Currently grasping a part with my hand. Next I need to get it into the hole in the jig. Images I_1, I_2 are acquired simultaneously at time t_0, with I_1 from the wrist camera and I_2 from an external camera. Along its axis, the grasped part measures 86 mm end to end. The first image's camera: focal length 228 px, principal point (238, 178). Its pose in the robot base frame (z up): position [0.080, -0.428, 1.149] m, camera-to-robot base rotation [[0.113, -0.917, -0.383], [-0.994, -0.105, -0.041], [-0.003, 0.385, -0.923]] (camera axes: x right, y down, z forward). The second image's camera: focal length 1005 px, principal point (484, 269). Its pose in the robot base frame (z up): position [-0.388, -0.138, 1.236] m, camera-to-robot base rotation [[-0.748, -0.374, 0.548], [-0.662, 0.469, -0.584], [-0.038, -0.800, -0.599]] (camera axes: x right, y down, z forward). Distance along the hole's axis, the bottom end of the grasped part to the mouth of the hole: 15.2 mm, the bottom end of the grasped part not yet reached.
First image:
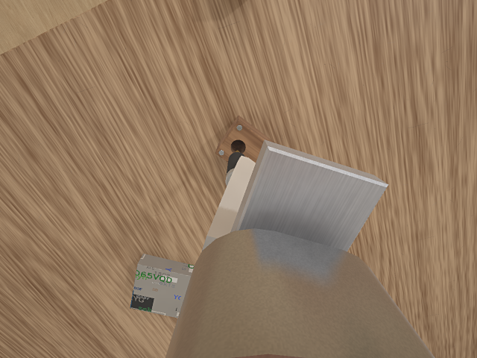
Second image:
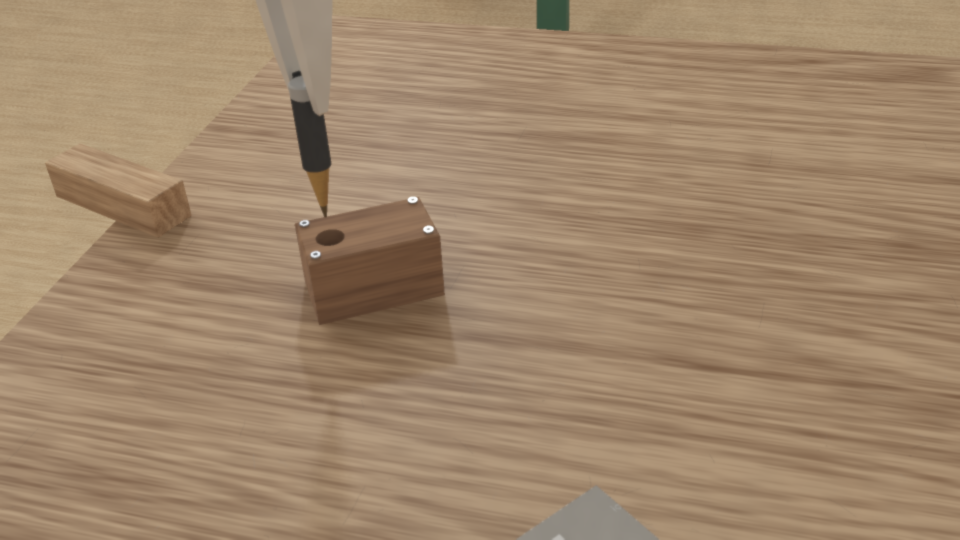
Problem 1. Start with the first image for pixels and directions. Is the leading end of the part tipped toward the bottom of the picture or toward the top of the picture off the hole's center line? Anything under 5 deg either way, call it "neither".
neither

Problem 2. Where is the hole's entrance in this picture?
(238, 147)

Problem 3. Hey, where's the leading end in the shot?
(237, 150)

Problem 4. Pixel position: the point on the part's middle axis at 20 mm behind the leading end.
(237, 156)

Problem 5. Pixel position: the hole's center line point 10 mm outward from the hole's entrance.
(238, 149)

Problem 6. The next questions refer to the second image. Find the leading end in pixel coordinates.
(325, 216)

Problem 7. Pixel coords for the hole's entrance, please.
(330, 237)

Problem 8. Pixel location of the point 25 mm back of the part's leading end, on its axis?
(319, 180)

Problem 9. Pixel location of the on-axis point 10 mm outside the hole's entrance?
(327, 223)

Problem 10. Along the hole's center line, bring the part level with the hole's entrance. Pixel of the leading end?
(328, 238)

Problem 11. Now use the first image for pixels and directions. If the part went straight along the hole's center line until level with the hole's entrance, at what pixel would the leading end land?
(237, 147)
